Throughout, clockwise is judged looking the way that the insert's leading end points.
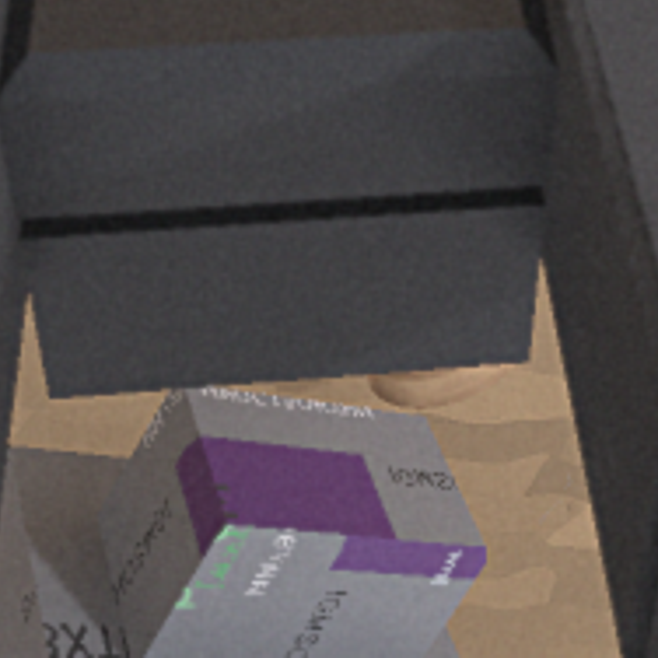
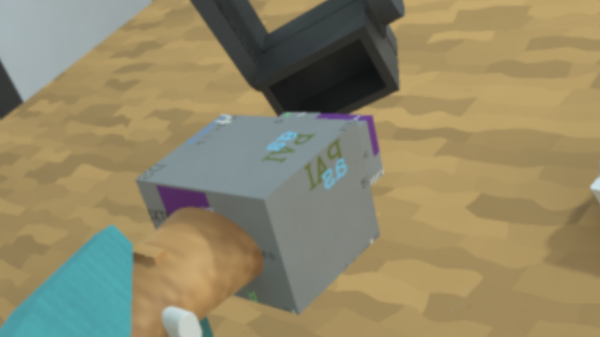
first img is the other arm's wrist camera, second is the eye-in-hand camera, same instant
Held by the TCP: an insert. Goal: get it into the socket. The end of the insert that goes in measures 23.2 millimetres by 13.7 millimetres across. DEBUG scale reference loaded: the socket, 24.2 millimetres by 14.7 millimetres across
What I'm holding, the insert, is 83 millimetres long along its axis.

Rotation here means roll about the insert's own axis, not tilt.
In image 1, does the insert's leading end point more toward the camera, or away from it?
Toward
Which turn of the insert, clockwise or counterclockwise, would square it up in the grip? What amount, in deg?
5.8° counterclockwise
